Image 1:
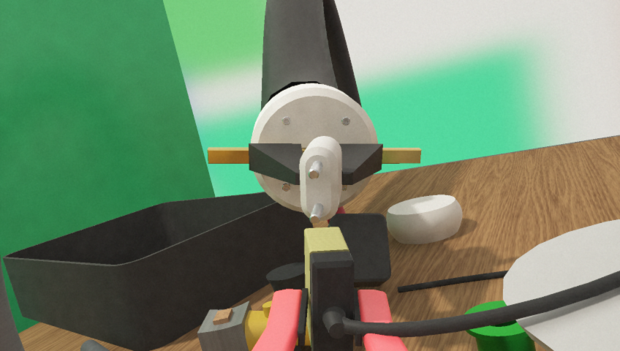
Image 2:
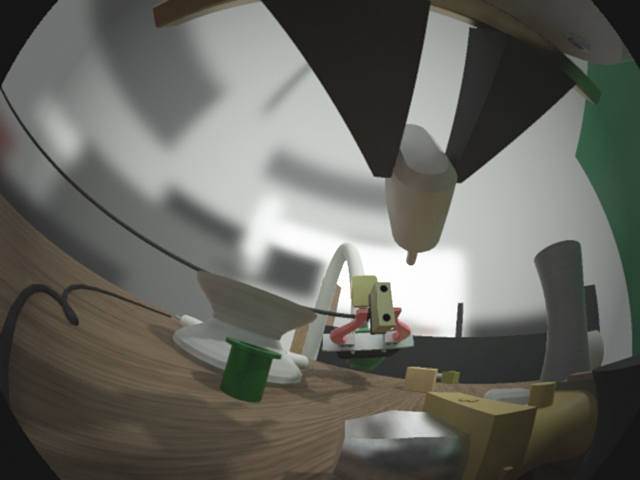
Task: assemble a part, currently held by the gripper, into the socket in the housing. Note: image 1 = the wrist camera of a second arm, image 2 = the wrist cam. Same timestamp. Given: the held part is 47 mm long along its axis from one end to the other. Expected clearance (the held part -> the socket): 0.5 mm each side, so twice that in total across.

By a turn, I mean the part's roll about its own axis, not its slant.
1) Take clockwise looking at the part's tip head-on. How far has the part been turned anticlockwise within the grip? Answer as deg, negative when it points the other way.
2
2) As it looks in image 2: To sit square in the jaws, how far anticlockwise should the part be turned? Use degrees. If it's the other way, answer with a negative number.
2
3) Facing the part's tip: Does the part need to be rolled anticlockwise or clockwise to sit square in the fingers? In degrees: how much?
2° clockwise
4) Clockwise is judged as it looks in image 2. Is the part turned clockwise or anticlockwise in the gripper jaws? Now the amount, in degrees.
2° clockwise
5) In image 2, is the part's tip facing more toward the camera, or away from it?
away
